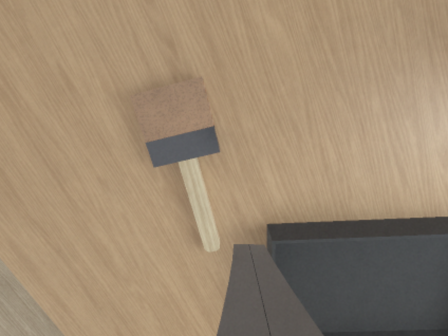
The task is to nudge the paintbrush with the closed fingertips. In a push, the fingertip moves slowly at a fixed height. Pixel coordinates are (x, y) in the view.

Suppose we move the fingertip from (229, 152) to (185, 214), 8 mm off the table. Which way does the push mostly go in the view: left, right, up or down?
down

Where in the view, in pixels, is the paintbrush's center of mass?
(185, 153)

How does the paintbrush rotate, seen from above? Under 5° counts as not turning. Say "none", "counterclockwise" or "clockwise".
clockwise
